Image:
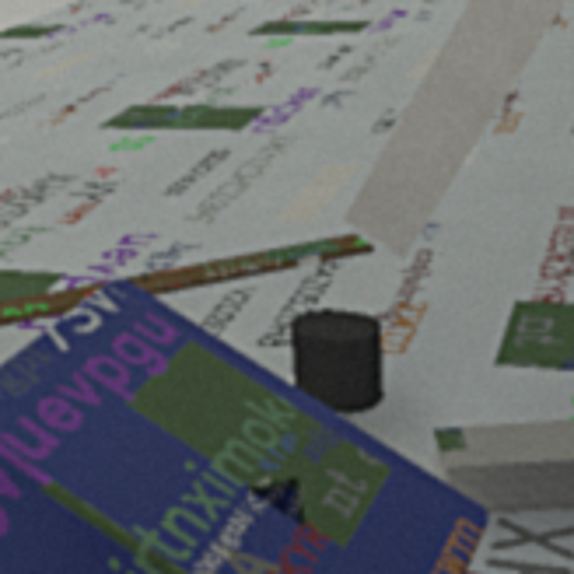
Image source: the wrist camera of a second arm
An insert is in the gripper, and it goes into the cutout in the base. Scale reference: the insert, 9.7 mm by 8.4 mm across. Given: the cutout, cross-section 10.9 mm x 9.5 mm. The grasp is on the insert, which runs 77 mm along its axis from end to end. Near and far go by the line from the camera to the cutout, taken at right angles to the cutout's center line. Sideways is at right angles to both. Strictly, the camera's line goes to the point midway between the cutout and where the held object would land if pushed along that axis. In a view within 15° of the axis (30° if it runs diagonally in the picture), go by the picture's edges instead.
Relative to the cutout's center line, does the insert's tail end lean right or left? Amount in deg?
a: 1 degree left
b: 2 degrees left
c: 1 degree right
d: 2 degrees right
d

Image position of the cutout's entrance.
(284, 497)

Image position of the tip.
(380, 231)

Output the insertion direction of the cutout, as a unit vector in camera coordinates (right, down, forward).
[-0.37, 0.78, 0.51]

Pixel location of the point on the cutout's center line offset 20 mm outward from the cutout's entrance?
(339, 403)

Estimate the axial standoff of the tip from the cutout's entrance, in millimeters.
46.3 mm

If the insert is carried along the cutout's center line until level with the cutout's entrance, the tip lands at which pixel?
(250, 467)

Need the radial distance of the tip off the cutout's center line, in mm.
7.2 mm

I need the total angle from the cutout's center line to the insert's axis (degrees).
3 degrees
